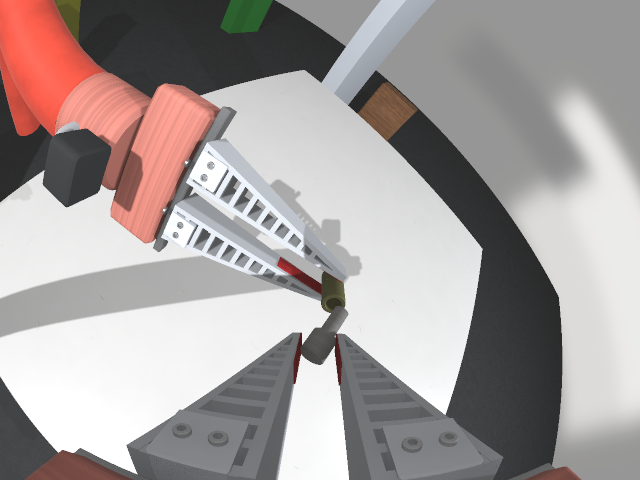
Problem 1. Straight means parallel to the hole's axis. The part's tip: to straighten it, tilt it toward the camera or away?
Away, by 11.4°.
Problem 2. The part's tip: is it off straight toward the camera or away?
Toward, by 11.4°.
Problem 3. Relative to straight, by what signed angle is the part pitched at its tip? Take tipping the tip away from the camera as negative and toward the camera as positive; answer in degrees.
+11.4°
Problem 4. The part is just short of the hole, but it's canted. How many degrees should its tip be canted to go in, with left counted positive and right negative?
+30.7°
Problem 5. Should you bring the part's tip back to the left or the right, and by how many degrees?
The left, 30.7°
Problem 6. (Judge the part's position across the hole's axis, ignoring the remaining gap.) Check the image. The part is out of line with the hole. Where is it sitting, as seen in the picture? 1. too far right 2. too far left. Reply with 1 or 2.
1
